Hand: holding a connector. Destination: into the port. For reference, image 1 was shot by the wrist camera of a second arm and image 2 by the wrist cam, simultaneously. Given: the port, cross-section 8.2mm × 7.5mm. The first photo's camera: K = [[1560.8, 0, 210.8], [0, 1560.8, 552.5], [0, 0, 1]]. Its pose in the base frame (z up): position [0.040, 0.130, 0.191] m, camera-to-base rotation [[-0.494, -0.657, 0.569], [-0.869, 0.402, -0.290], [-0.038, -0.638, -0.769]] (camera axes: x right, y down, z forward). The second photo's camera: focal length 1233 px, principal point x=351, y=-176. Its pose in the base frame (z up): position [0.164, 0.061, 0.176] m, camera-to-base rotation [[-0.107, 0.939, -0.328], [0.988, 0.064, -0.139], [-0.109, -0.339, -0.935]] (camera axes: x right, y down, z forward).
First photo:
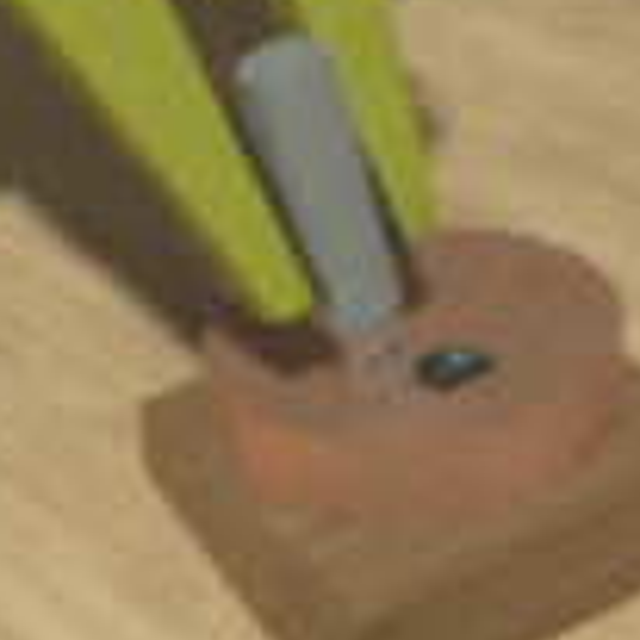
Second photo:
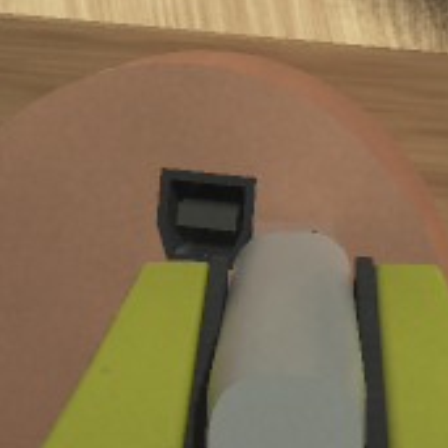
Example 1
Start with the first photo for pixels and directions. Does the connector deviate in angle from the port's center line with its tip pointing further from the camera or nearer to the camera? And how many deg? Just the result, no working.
5 degrees further
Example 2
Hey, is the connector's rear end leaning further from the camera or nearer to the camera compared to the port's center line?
Nearer
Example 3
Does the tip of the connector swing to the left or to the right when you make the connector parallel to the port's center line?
Left
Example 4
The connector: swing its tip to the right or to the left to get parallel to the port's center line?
Left
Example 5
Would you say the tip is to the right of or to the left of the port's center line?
Left
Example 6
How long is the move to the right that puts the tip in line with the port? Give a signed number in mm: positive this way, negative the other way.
9.8
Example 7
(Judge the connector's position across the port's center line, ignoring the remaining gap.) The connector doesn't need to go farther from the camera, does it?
Yes, it does.
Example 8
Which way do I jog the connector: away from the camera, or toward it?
away
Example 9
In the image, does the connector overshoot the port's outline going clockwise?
No.
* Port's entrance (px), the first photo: x=449, y=366
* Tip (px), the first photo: x=377, y=381
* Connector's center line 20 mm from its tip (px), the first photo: x=340, y=259
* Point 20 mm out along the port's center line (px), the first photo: x=438, y=233
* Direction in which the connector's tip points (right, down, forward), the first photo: [0.30, 0.70, 0.64]
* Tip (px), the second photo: x=293, y=256
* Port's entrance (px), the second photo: x=204, y=219
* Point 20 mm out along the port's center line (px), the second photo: x=148, y=270
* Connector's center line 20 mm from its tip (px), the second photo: x=290, y=317
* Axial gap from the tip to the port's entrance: 0.8 mm
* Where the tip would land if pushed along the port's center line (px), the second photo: x=294, y=254
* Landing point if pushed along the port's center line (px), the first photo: x=378, y=386
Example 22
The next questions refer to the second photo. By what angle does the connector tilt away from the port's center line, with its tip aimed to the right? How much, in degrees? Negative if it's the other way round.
-10
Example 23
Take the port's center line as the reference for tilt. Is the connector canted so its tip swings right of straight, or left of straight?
Left
